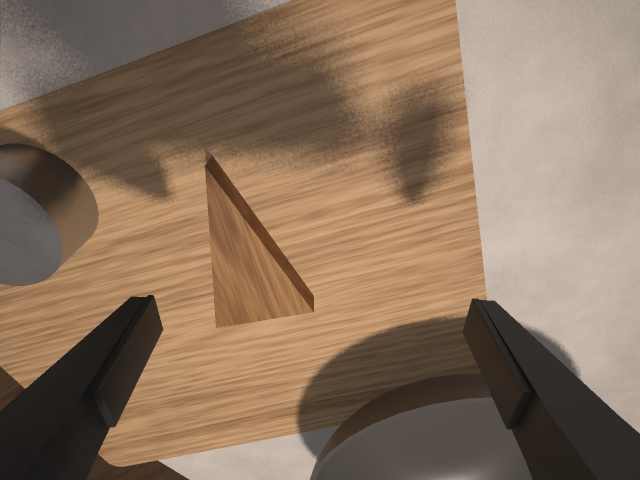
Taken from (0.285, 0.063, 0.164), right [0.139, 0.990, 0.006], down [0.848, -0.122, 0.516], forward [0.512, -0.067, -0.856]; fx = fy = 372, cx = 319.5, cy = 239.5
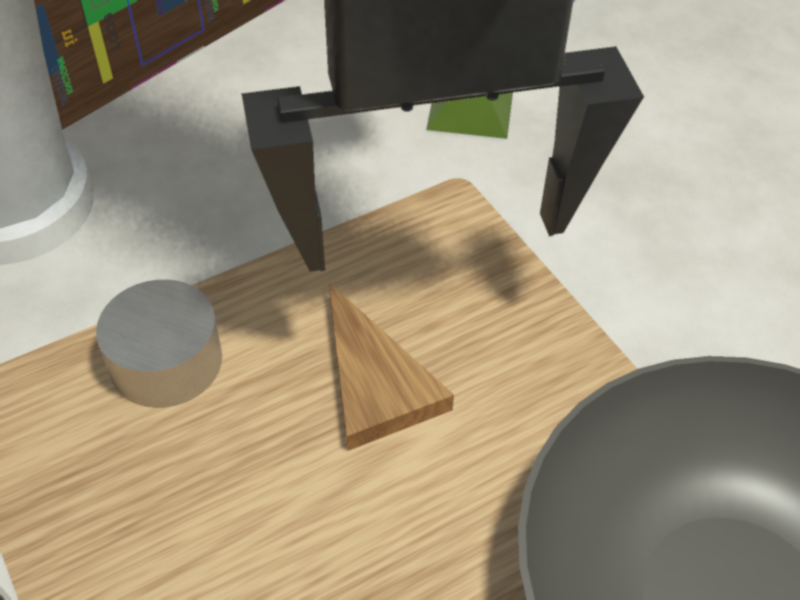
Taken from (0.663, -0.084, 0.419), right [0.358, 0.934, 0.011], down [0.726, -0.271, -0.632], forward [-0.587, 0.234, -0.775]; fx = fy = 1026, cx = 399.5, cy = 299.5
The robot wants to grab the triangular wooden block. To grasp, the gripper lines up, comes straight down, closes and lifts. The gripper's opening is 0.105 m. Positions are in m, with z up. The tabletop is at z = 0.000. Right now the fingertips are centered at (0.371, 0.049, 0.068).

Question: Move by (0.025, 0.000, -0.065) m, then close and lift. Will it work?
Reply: No.

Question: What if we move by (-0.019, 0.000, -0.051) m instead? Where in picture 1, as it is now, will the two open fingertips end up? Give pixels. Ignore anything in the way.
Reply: (187, 198) and (428, 202)

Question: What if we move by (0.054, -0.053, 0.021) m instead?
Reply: (55, 472) and (334, 473)

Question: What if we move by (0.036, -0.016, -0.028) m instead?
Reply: (175, 332) and (404, 334)

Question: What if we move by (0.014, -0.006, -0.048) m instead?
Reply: (194, 266) and (417, 268)
